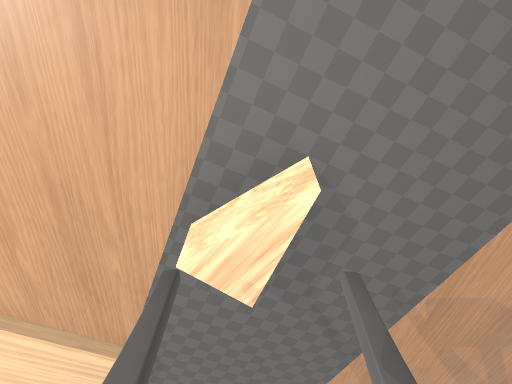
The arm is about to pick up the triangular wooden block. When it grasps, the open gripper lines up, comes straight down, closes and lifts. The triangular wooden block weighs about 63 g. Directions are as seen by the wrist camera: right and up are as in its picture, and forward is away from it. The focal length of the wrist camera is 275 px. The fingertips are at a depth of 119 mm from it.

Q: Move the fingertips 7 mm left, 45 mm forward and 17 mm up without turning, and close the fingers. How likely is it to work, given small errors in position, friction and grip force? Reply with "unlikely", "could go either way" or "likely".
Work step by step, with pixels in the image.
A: Open fingertips: (188, 223) and (305, 223)
Their height above the table: 24 mm
Way in: clear.
The fingers overlap it by 17 mm from their tips.
Width at the pads: 41 mm
Once gripped, the pads press on it about 20° from head-on.
Weight: about 63 g
Center of mass: (247, 237), 14 mm horizontally from the middle of where it's gripped
The pads can hold that.
Answer: likely
